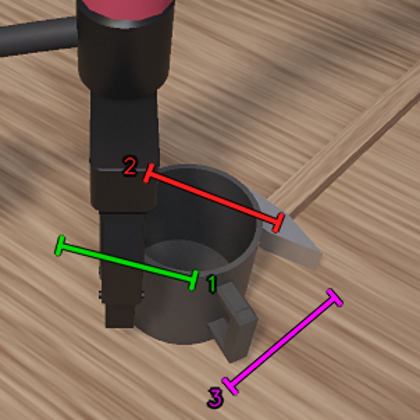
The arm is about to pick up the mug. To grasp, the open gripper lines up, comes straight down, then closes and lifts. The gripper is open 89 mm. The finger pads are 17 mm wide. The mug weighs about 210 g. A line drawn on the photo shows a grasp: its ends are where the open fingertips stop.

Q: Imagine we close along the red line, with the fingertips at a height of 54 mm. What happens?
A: A finger catches its edge, and pushes it aside.
